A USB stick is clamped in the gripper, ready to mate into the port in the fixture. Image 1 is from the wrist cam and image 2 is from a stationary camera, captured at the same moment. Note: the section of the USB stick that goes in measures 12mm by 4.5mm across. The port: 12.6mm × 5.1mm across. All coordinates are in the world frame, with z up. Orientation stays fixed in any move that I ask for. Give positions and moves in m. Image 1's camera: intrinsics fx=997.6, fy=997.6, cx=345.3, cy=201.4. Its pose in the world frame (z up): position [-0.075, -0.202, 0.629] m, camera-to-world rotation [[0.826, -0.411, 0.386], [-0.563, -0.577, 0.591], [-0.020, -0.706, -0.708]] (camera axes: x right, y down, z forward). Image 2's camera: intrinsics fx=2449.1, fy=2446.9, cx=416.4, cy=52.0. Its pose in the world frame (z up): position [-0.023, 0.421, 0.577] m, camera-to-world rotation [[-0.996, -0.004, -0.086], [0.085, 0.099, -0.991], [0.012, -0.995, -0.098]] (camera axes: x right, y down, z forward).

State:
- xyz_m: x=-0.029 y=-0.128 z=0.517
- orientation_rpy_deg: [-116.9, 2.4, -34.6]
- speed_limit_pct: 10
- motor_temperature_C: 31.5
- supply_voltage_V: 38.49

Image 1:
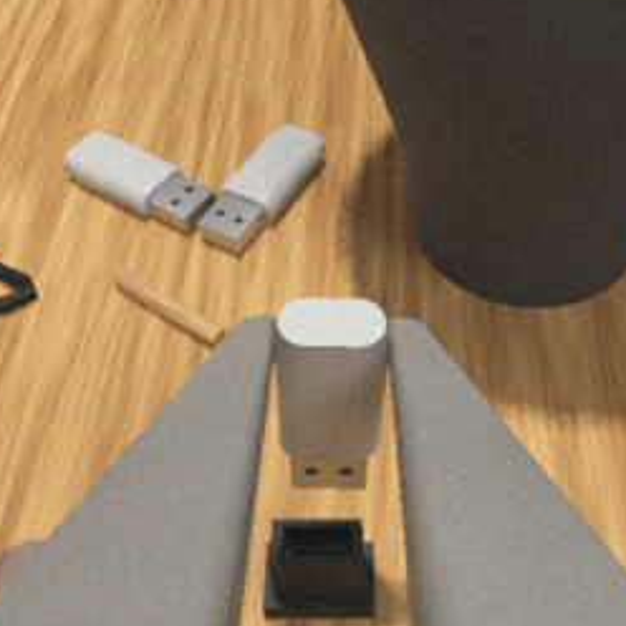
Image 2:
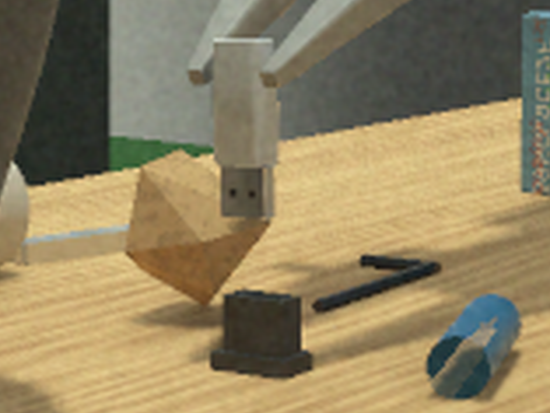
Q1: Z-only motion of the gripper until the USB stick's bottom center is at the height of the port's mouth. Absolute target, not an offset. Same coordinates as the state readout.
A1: x=-0.029 y=-0.128 z=0.499
